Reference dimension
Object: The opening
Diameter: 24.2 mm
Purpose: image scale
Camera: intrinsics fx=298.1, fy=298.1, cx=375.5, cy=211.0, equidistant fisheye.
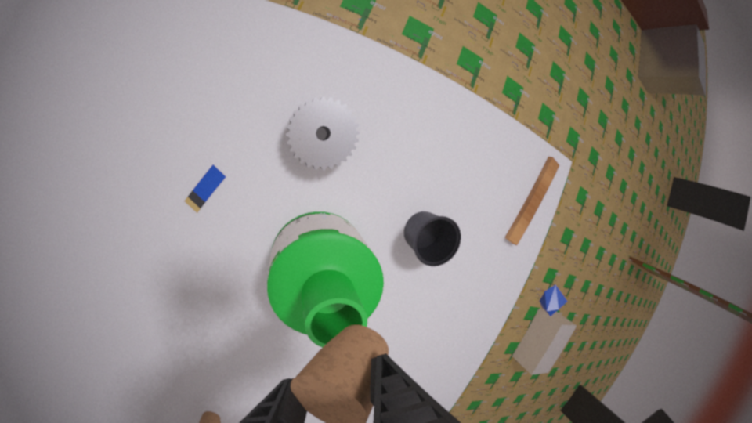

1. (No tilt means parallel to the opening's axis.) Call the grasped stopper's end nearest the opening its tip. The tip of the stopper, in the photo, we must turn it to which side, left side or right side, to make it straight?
left

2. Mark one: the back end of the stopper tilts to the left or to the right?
left

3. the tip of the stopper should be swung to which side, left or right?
left

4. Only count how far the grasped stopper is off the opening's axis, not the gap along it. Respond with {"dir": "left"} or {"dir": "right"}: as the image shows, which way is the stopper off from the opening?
{"dir": "right"}

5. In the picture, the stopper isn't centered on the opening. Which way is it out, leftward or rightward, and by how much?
Rightward, 7.9 mm

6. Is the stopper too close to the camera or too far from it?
Too close

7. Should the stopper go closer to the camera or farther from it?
Farther

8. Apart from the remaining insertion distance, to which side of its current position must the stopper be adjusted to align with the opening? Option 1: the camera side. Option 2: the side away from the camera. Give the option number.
2
